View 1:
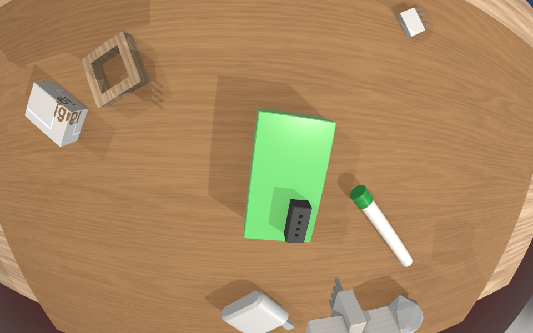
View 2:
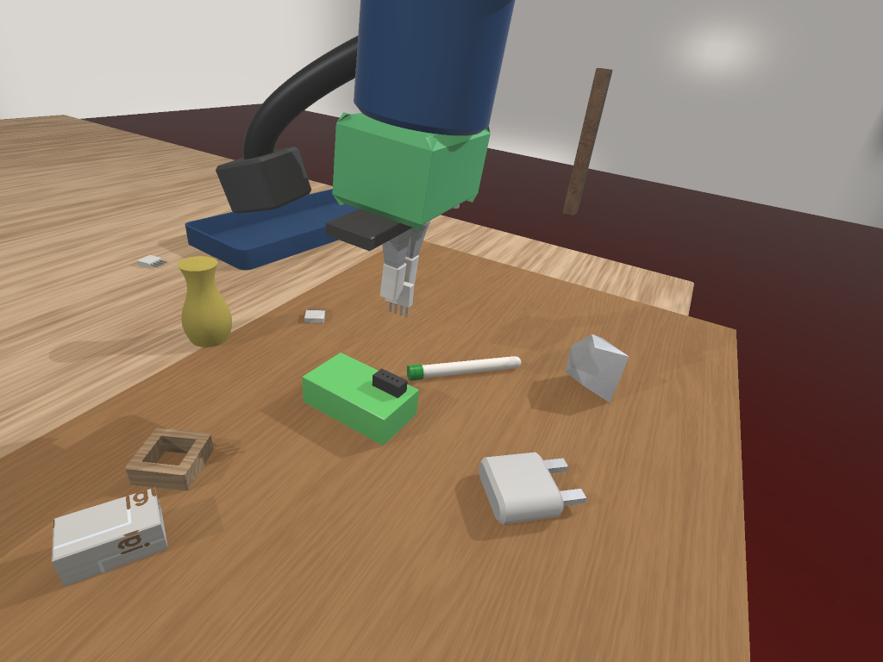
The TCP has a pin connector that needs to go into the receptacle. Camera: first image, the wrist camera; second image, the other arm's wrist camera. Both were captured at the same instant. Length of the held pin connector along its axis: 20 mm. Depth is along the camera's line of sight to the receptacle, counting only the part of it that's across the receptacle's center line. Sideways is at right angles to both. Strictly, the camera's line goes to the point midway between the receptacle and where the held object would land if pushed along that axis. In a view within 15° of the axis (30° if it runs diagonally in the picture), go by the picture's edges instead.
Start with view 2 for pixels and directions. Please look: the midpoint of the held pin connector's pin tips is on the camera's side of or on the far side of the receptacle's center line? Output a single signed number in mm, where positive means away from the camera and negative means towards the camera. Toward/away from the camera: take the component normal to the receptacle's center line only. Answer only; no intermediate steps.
3.7

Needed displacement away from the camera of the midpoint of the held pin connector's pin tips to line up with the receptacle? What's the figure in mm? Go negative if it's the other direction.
-3.7

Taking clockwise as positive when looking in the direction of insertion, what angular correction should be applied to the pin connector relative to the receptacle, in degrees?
6°

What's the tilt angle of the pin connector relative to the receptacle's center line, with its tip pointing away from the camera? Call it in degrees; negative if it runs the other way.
0

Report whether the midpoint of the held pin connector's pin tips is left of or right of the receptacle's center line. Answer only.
Right

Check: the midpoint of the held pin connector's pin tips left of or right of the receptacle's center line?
Right
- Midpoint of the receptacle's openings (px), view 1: [298, 226]
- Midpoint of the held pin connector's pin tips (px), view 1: [333, 290]
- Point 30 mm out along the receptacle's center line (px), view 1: [313, 268]
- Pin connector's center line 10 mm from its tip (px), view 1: [342, 312]
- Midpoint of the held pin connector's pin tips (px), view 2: [398, 314]
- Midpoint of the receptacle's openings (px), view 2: [390, 377]
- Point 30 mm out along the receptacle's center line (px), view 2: [392, 335]
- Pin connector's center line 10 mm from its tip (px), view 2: [399, 298]
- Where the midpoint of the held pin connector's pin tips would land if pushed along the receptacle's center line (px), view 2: [394, 373]
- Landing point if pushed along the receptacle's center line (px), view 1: [307, 226]

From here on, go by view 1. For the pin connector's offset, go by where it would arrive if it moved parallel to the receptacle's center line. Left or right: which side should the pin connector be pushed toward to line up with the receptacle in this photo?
left

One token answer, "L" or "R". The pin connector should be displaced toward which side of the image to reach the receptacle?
L

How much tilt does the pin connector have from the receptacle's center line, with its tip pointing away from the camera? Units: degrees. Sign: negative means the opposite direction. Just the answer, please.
0

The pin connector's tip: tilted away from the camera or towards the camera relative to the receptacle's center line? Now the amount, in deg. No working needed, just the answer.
0°
